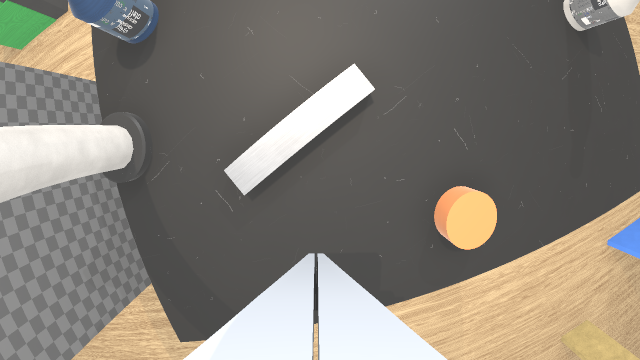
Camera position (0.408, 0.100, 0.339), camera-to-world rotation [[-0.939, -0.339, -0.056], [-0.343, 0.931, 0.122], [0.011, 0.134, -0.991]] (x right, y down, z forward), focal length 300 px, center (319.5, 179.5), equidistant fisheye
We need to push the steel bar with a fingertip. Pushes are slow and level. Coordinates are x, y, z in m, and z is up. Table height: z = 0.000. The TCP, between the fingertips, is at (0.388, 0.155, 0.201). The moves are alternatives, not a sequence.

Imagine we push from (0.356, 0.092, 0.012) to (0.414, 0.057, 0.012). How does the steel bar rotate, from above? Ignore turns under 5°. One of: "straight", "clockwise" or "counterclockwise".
counterclockwise

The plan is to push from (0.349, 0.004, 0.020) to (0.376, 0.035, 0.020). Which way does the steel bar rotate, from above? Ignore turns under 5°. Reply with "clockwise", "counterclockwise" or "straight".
straight

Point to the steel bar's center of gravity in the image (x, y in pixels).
(298, 129)

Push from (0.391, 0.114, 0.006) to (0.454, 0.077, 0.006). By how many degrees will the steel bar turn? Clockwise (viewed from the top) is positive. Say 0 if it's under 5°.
-26

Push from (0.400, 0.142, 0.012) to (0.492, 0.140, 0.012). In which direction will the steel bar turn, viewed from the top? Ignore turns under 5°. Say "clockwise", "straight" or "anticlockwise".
clockwise

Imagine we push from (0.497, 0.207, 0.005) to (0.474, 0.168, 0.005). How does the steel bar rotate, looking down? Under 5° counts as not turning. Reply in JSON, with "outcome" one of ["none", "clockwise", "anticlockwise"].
{"outcome": "none"}

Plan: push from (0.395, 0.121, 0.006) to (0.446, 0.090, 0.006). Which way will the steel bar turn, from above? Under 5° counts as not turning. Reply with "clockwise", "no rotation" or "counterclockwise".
clockwise

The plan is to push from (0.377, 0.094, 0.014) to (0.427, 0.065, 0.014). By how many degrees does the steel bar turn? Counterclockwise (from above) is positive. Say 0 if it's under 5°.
23

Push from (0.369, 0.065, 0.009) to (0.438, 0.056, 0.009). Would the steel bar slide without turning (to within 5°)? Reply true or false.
false

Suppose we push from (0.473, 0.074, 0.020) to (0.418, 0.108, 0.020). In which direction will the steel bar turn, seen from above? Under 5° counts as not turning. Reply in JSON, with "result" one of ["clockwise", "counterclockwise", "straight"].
{"result": "counterclockwise"}

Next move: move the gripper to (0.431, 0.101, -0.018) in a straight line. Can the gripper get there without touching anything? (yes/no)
no

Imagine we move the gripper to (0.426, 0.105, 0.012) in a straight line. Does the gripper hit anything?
Yes

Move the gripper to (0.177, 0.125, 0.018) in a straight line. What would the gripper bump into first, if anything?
The cylinder

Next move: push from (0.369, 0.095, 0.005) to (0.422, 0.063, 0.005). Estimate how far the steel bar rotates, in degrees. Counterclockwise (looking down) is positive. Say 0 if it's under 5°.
22
